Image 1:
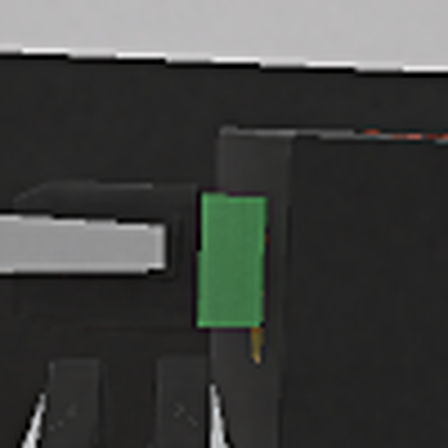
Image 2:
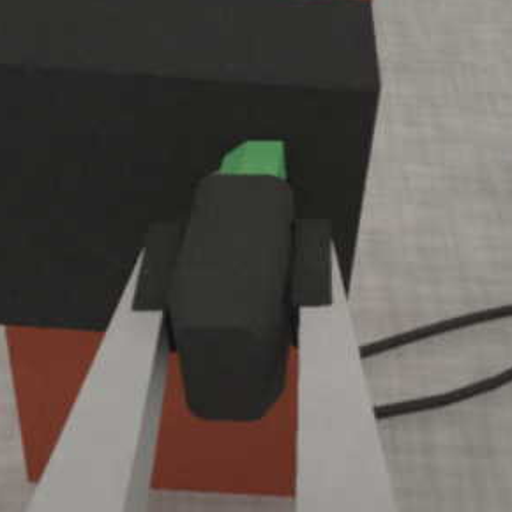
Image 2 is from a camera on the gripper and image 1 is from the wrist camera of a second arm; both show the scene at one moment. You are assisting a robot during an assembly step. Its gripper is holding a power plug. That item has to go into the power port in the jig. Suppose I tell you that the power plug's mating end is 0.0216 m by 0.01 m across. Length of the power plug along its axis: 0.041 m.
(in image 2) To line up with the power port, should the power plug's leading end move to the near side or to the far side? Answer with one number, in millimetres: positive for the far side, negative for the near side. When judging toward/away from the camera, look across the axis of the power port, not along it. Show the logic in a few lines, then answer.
Image 2: tip at x=257, y=193, power port at x=228, y=217
Image 1: tip at x=260, y=263, power port at x=257, y=296
Let g be the gap along the axis, d the offset away from image 2's camera, and s the offset to the right in image 2
s ≈ 4.6 mm
In image 2 it looks -4.6 mm out along the axis: 0.63 g + 0.78 d - 0.02 s = -4.6
In image 1 it looks -0.4 mm out along the axis: 0.98 g + 0.03 d - 0.18 s = -0.4
Solving: g = 0.6 mm, d = -6.3 mm
Answer: 6.3
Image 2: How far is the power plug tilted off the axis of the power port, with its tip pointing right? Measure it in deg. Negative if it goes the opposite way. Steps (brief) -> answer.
Tip at x=257, y=193
30 mm back along its center line: x=233, y=316
If it were straight, that would be at x=248, y=318
The difference has a component of 14.2 px left
At about 6.9 px/mm, that's 14.2 / 6.9 = 2.1 mm
Its rear end leans asin(2.1 / 30) = 4° that way, so its tip points right
Answer: 4
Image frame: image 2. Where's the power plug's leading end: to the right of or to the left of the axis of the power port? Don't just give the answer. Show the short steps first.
Tip at x=257, y=193, power port at x=228, y=217
Gap along the axis ≈ 0.6 mm
Pushed straight in, it lands at x=257, y=191
Its miss has a component of 26.4 px right
Scale that way ≈ 5.79 px/mm
Offset = 26.4 / 5.79 = 4.6 mm
Answer: Right
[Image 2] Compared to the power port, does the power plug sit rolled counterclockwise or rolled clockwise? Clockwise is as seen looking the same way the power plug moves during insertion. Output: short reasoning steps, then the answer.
Across its tip, its midline runs from x=228, y=192 to x=286, y=193
Matched to the power port, that would run from x=228, y=189 to x=286, y=196
So it's rolled about 7° counterclockwise
Answer: Counterclockwise
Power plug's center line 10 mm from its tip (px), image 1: x=201, y=261
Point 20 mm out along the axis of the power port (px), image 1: x=142, y=293
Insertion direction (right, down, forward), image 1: [0.99, 0.02, 0.16]
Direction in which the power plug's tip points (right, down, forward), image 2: [0.07, -0.59, 0.80]
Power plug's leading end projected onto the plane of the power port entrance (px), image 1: x=264, y=263
